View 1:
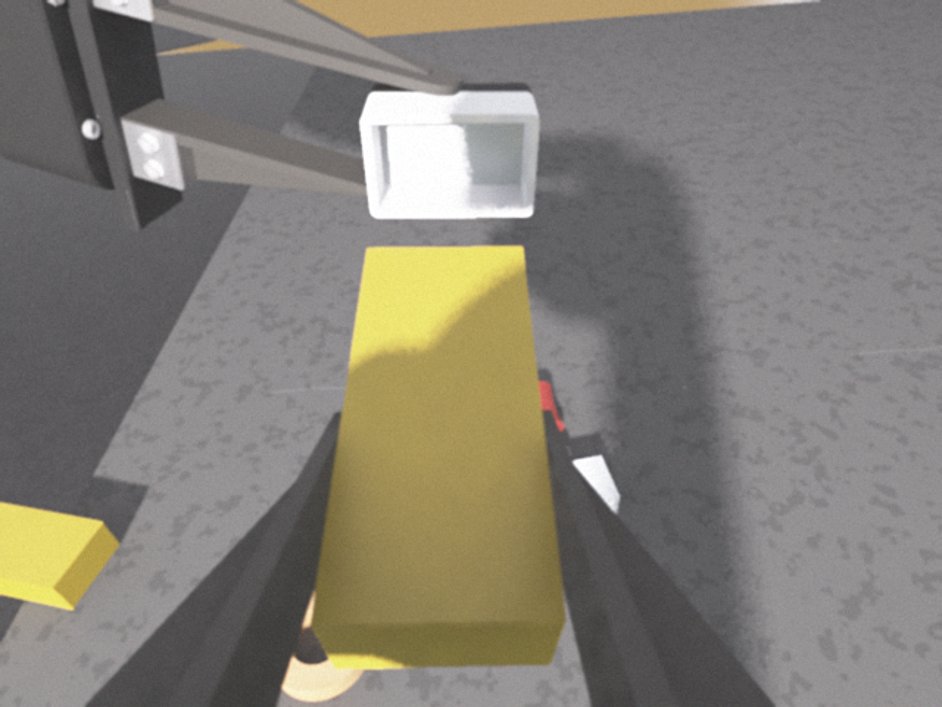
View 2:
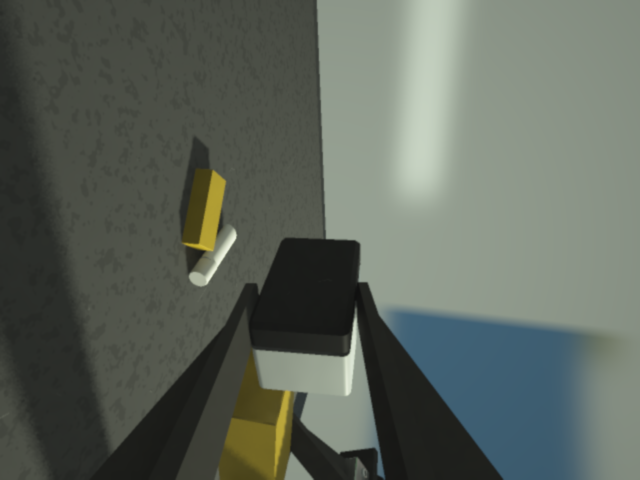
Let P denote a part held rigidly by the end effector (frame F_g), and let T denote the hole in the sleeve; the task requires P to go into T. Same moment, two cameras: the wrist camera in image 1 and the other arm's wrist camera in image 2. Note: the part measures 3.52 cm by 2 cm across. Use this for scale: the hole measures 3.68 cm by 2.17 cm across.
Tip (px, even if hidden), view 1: [446, 279]
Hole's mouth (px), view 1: [451, 168]
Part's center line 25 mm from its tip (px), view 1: [445, 357]
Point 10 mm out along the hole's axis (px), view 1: [451, 187]
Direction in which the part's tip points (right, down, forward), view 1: [-0.02, -0.74, 0.67]
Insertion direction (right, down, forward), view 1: [-0.02, -0.65, 0.76]
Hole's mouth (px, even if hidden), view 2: [315, 336]
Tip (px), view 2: [259, 372]
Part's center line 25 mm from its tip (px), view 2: [259, 415]
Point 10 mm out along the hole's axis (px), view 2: [316, 358]
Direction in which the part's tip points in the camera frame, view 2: [0.08, -0.82, -0.56]
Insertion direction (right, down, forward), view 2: [-0.05, -0.83, -0.55]
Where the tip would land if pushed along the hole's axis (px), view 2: [252, 335]
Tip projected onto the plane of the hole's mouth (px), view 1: [447, 241]
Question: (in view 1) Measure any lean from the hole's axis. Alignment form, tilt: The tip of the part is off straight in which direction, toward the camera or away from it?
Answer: The tip is off straight by 7.7° toward the camera.
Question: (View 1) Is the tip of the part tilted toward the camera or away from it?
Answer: toward
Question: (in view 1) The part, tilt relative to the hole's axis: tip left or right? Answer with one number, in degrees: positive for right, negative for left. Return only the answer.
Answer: -0.3
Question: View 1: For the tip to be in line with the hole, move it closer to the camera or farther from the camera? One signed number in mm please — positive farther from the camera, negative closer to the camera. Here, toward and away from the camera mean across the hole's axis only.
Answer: -19.9
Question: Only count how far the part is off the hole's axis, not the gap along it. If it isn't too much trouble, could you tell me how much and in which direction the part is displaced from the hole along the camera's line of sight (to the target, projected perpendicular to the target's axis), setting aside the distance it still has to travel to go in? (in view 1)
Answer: 19.9 mm away from the camera
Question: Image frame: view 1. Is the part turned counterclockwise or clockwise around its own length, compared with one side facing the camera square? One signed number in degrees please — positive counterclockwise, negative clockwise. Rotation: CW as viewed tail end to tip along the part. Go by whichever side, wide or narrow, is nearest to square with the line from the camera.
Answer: 2.1
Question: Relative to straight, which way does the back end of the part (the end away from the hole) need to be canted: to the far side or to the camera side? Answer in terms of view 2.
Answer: Camera side
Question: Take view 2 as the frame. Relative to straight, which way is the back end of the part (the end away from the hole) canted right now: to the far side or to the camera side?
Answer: Far side
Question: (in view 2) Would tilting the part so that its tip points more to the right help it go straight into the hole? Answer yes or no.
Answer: no
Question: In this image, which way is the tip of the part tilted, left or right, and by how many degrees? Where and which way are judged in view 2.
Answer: Right, 7.3 degrees
